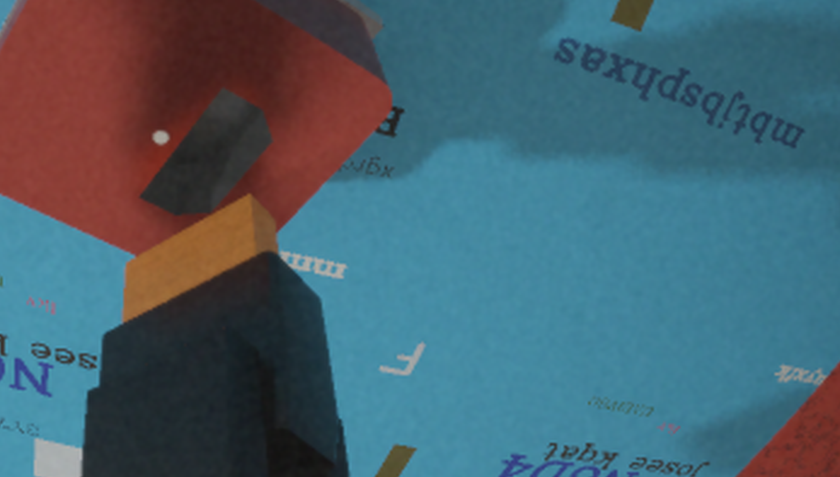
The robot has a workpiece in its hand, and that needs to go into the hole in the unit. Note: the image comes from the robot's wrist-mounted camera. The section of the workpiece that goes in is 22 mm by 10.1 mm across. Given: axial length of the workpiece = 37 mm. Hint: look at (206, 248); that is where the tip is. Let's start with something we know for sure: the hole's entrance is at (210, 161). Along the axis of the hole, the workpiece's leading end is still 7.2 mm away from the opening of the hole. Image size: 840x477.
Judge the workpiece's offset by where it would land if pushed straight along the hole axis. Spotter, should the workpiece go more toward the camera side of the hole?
Yes
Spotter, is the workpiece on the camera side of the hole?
No
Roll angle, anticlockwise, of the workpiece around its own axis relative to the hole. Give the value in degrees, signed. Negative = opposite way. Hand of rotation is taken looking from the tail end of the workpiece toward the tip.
-20
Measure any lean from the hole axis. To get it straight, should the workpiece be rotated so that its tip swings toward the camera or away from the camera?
Away from the camera
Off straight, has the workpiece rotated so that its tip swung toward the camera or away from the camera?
Toward the camera
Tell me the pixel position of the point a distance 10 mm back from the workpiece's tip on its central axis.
(208, 301)
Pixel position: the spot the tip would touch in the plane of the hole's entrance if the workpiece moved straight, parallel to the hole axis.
(206, 215)
